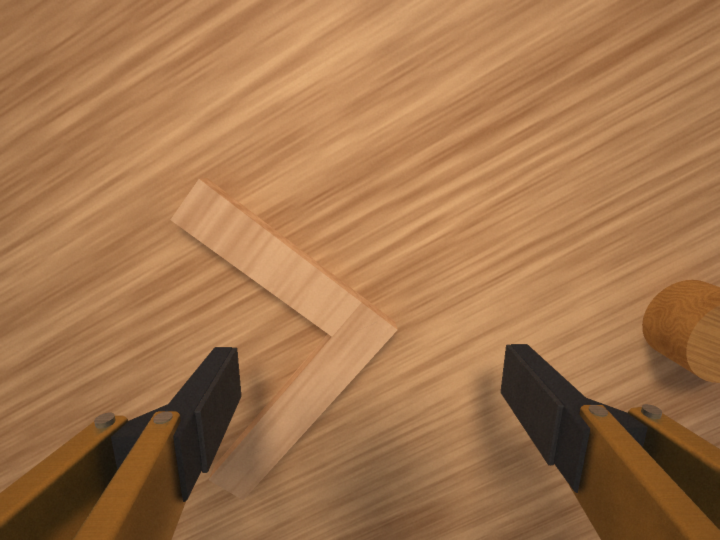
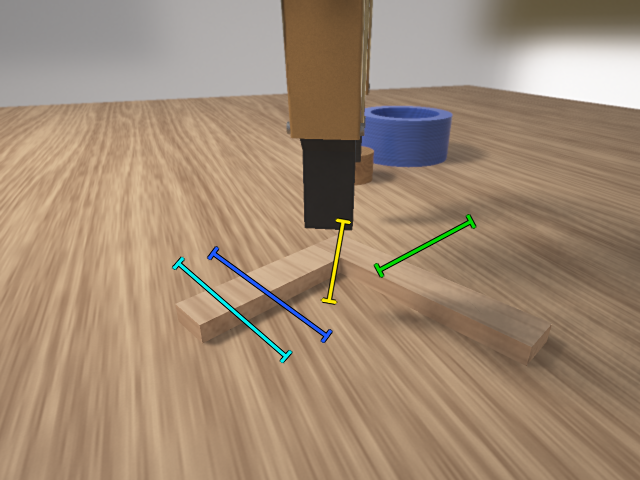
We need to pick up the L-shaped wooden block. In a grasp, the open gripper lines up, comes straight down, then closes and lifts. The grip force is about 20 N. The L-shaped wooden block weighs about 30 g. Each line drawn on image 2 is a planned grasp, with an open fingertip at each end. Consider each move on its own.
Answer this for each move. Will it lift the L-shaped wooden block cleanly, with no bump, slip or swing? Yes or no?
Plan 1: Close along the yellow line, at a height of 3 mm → Yes
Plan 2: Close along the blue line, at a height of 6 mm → Yes
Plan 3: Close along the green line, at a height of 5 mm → No
